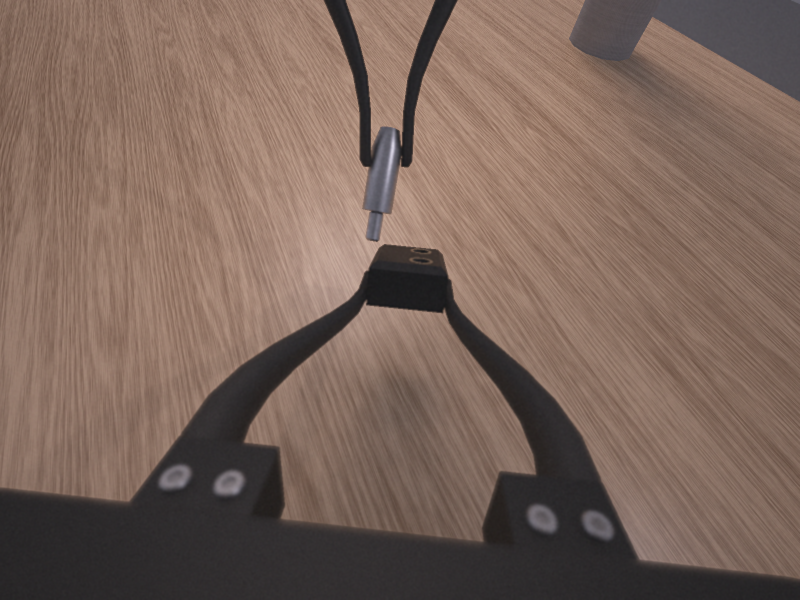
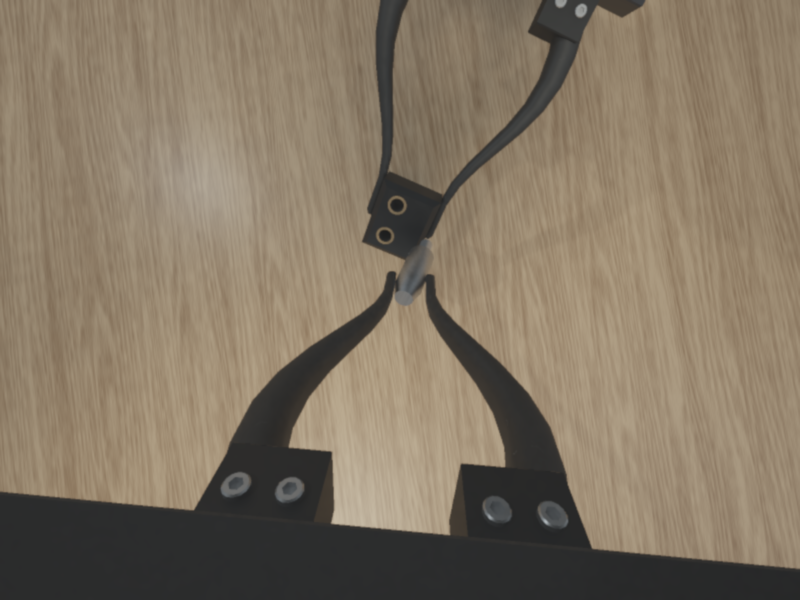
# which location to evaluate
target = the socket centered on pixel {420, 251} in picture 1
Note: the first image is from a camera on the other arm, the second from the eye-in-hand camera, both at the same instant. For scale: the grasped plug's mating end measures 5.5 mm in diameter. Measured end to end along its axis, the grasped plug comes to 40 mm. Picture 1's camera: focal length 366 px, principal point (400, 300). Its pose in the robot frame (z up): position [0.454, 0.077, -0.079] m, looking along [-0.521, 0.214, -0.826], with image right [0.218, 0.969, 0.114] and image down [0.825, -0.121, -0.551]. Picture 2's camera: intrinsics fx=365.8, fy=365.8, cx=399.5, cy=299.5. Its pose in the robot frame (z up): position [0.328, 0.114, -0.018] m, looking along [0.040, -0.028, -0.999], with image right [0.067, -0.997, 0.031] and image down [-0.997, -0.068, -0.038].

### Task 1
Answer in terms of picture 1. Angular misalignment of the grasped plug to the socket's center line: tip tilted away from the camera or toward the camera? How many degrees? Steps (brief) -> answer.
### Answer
If it were straight, the grasped plug would be seen about 79° from end-on
It's seen about 88° from end-on
Its back end leans 88 - 79 = 9° away from the camera, so its tip points toward the camera
Answer: toward, 9°
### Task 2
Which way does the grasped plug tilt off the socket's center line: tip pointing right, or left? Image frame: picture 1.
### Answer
left
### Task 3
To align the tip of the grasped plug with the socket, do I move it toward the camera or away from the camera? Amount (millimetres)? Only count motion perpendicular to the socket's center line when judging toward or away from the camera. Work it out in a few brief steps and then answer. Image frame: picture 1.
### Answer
Picture 1: tip at (372, 240), socket at (420, 251)
Picture 2: tip at (426, 243), socket at (385, 235)
Let g be the gap along the axis, d the offset away from picture 1's camera, and s the offset to the right in picture 1
s ≈ -19.2 mm
In picture 1 it looks 1.9 mm out along the axis: 0.98 g + 0.21 d + 0.01 s = 1.9
In picture 2 it looks -4.9 mm out along the axis: 0.42 g + 0.91 d + 0.08 s = -4.9
Solving: g = 3.2 mm, d = -5.2 mm
Answer: away, 5.2 mm
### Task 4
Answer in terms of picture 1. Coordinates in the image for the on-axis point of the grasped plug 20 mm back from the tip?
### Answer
(380, 186)
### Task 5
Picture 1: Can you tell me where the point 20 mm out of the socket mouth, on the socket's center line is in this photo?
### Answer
(426, 199)
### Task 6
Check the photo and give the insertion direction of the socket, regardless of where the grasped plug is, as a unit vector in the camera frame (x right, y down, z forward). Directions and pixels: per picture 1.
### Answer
[-0.09, 0.93, 0.34]
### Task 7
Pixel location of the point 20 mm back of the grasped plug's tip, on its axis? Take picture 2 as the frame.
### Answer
(416, 268)
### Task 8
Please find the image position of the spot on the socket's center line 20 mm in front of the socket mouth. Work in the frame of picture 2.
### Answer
(376, 253)
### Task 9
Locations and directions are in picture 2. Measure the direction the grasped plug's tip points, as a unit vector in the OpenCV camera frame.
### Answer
[0.27, -0.63, 0.73]
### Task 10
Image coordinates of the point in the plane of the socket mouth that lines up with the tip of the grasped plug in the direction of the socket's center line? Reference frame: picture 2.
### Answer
(427, 240)
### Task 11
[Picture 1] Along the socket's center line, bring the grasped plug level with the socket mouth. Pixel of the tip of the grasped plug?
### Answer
(371, 249)
